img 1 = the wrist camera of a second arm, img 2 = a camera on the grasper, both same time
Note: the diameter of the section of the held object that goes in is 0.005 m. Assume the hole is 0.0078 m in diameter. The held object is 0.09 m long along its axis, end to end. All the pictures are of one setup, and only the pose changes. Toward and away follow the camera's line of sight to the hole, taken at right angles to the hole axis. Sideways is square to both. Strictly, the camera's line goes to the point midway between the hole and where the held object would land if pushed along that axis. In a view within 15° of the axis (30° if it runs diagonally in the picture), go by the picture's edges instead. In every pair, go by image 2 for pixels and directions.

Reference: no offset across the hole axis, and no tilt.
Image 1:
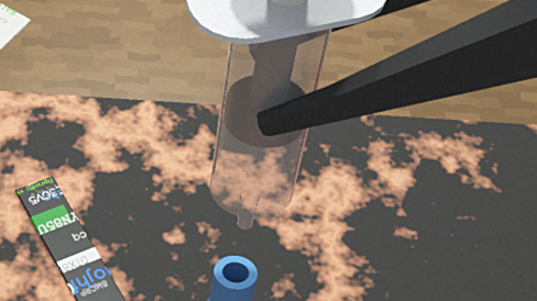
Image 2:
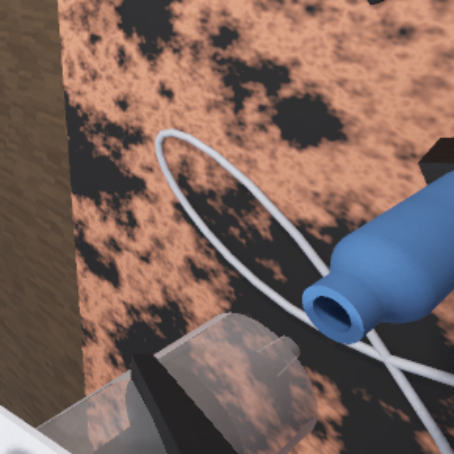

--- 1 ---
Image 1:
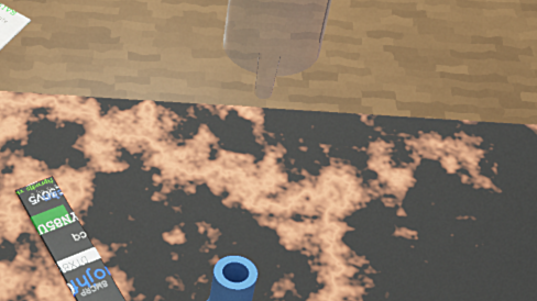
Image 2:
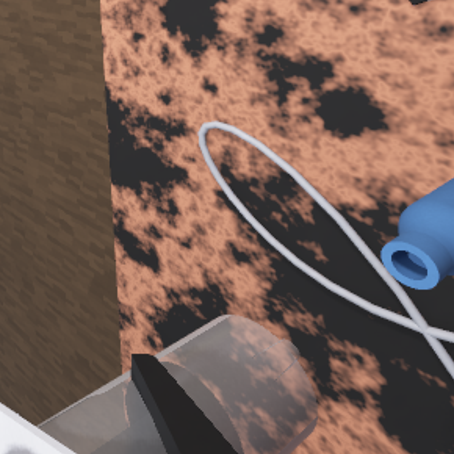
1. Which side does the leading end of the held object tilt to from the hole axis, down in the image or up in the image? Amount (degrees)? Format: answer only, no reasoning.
0°
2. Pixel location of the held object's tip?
(289, 349)
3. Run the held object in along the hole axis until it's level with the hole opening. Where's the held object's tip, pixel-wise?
(402, 262)
